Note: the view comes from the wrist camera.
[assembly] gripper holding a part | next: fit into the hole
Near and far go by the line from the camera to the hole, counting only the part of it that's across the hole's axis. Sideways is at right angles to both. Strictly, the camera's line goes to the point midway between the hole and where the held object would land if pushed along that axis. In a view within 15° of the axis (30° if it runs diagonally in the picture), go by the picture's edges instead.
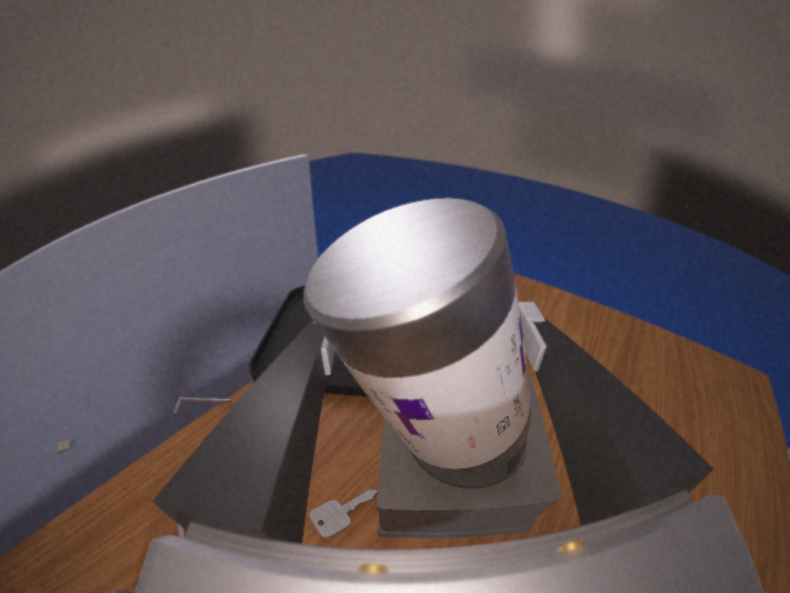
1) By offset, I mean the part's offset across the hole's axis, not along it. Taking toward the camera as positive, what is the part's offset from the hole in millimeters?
3.5 mm

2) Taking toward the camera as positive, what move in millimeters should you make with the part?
-3.5 mm

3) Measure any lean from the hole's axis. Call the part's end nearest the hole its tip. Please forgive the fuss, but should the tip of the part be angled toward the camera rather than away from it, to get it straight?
Yes

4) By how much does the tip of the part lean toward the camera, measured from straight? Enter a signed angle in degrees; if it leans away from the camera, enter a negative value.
-9°

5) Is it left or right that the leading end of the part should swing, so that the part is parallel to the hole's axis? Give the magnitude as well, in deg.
left, 19°
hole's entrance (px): (469, 429)
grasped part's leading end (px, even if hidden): (468, 420)
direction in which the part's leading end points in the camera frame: [0.35, 0.74, 0.57]
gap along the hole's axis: 13.0 mm
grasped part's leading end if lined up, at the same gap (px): (474, 416)
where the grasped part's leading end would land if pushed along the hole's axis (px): (464, 433)
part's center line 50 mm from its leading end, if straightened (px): (488, 353)
